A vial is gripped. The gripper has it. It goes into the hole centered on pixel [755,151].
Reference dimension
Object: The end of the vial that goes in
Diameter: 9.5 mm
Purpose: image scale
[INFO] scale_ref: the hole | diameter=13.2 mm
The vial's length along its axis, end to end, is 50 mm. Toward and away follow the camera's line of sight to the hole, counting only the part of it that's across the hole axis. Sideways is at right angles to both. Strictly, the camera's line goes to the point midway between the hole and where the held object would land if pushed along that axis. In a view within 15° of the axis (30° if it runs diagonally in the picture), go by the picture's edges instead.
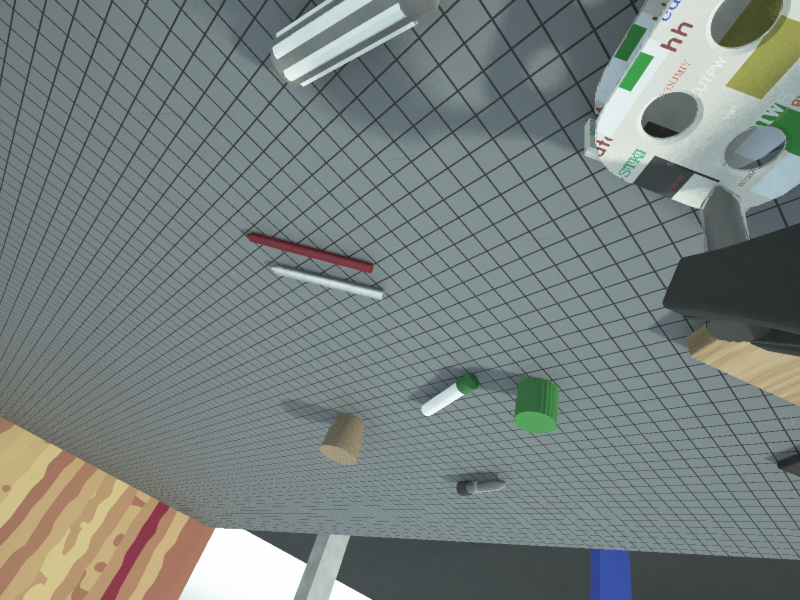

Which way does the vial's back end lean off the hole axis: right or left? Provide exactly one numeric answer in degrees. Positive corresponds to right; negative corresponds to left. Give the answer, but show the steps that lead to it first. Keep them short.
Tip at [718, 186]
50 mm back along its center line: [738, 326]
If it were straight, that would be at [760, 312]
The difference has a component of 26.5 px left
At about 5.72 px/mm, that's 26.5 / 5.72 = 4.6 mm
Its back end leans asin(4.6 / 50) = 5° that way, so its tip points right
Answer: -5
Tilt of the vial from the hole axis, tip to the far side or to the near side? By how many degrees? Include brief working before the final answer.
Tip at [718, 186]
50 mm back along its center line: [738, 326]
If it were straight, that would be at [760, 312]
The difference has a component of 10.6 px to the far side
At about 3.15 px/mm, that's 10.6 / 3.15 = 3.4 mm
Its back end leans asin(3.4 / 50) = 4° that way, so its tip points to the near side
Answer: Near side, 4 deg
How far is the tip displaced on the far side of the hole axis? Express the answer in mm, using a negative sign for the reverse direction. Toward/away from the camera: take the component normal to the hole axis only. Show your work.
Tip at [718, 186], hole at [755, 151]
Gap along the axis ≈ 1.3 mm
Pushed straight in, it lands at [717, 184]
Its miss has a component of 16.4 px to the far side
Scale that way ≈ 2.98 px/mm
Offset = 16.4 / 2.98 = 5.5 mm
Answer: 5.5
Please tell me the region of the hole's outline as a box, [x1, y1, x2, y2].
[725, 127, 787, 173]
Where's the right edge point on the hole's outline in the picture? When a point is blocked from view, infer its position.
[787, 138]
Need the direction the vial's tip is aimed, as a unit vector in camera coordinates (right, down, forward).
[0.32, -0.77, 0.55]
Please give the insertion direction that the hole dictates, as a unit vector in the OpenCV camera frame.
[0.30, -0.71, 0.64]
